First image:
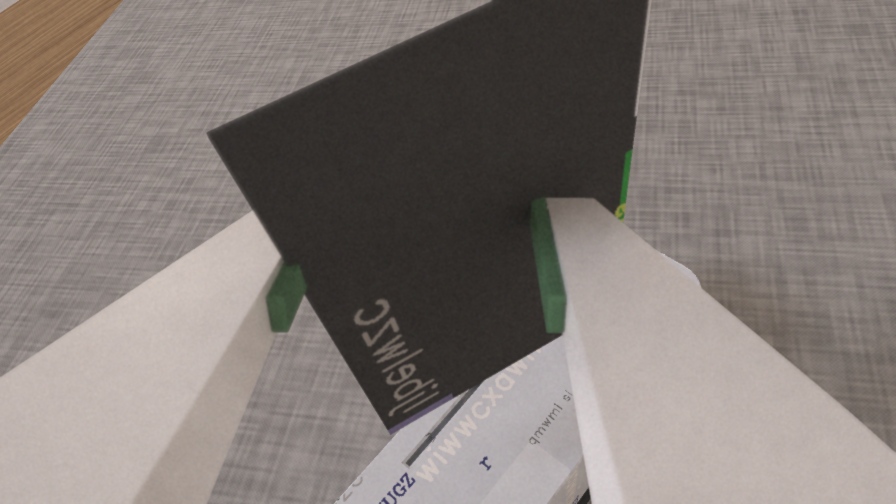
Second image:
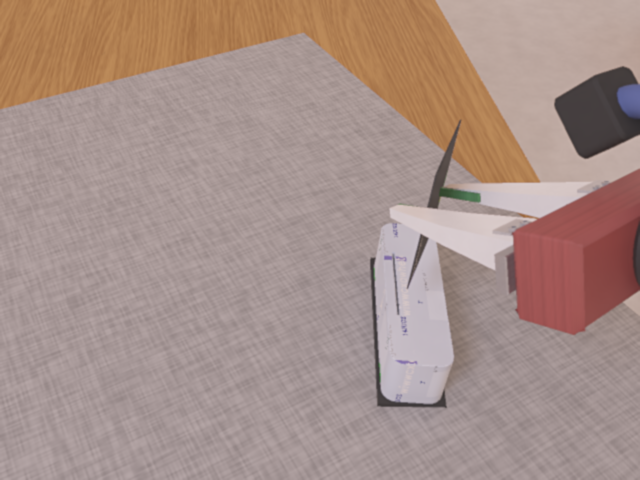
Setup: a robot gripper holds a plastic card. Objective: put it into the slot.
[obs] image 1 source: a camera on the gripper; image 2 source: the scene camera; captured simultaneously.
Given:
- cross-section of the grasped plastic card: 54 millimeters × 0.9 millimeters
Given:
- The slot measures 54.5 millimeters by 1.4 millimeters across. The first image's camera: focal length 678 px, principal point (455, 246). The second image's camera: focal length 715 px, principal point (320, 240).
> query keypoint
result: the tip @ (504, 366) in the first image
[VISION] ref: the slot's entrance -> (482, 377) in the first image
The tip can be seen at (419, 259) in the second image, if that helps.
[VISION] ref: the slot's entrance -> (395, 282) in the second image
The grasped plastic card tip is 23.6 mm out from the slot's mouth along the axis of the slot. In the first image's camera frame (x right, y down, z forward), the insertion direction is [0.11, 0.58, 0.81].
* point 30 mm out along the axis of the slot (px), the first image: (471, 316)
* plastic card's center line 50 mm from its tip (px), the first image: (481, 225)
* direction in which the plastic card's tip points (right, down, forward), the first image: [0.13, 0.56, 0.82]
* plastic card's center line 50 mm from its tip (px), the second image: (435, 197)
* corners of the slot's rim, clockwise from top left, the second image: (392, 253), (394, 253), (399, 313), (397, 313)
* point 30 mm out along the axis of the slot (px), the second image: (403, 247)
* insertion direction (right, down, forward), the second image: [-0.09, 0.74, 0.67]
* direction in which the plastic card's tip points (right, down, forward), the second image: [-0.09, 0.72, 0.69]
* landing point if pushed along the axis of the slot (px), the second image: (412, 286)
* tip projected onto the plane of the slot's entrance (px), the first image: (509, 410)
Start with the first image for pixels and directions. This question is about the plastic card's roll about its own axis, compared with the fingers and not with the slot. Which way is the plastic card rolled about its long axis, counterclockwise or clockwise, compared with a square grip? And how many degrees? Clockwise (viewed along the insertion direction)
counterclockwise, 30.0 degrees
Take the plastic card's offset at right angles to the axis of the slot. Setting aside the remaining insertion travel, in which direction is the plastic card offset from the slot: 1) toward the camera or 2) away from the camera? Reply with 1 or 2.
1
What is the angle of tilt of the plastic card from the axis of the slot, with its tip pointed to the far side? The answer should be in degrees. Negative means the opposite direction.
1.1
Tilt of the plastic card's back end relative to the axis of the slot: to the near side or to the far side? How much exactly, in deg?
near side, 1.1 degrees
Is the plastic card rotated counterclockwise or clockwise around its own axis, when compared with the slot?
clockwise
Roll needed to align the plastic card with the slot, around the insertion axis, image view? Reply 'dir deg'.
ccw 20.4
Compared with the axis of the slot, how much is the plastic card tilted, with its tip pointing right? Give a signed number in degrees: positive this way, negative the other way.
1.2
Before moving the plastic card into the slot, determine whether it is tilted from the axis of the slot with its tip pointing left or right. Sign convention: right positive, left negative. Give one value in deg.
1.2
